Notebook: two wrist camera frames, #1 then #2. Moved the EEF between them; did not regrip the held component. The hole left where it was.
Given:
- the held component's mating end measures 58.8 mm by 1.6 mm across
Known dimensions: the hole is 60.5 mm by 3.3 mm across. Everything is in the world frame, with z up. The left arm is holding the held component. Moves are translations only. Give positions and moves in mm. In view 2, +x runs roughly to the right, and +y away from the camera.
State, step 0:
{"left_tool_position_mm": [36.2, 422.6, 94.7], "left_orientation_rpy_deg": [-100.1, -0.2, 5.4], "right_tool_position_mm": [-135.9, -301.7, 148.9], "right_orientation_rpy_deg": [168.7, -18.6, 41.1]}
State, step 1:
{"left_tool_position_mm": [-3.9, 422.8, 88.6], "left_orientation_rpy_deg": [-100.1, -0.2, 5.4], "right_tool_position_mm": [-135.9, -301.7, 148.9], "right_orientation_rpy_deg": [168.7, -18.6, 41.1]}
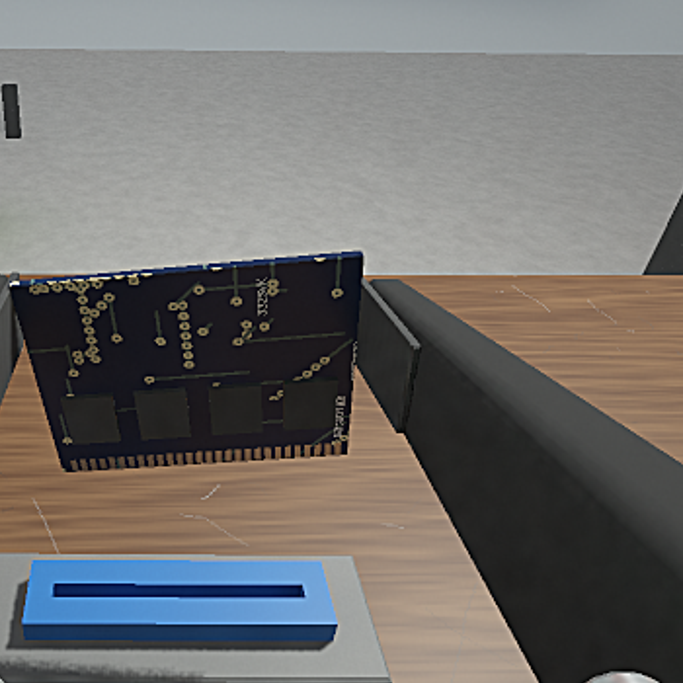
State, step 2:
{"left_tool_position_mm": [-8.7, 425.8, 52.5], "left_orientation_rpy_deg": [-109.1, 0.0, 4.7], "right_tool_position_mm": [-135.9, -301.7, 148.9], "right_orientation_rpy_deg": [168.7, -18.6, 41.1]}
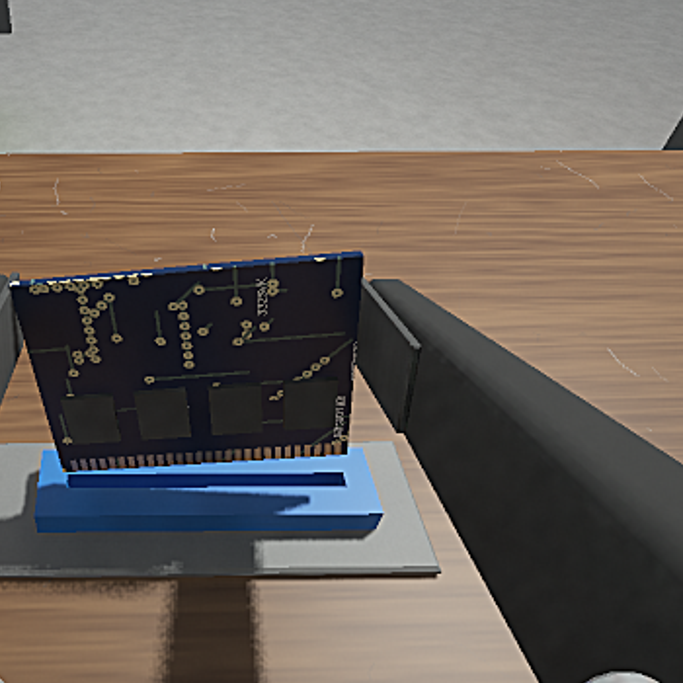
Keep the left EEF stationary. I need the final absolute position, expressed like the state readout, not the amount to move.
[-8.7, 425.8, 52.5]
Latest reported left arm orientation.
[-109.1, 0.0, 4.7]
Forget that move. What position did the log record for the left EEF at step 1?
[-3.9, 422.8, 88.6]
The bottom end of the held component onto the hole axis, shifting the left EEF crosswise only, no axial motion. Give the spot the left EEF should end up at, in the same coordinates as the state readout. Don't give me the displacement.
[-7.3, 426.3, 52.5]
